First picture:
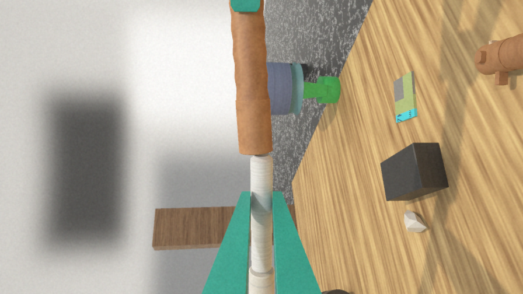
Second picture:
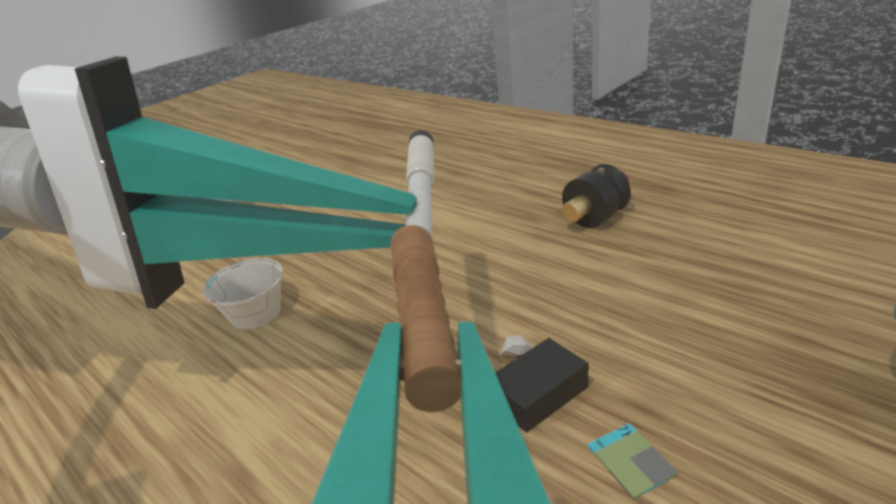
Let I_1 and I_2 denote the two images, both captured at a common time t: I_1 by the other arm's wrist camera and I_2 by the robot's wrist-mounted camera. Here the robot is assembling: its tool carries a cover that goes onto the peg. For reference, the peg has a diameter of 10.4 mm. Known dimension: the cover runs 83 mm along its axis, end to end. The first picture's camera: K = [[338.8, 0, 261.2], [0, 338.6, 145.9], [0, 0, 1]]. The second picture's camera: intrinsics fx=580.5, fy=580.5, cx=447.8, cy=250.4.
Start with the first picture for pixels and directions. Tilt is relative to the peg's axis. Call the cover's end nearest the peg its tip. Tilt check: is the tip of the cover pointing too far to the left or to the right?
right
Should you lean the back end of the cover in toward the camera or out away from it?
toward
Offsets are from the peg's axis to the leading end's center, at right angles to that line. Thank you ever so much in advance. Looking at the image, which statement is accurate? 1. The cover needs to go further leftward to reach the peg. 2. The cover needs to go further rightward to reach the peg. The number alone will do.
2
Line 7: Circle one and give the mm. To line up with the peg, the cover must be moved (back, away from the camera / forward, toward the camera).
Back, away from the camera, 2 mm
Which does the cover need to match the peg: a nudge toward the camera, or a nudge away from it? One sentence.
It needs a nudge away from the camera.
